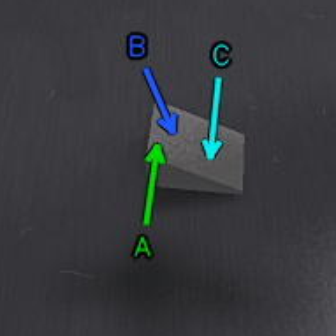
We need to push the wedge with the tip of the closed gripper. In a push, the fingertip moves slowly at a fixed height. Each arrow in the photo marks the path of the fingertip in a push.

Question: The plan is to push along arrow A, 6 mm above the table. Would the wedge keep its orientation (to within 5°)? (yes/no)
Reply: no
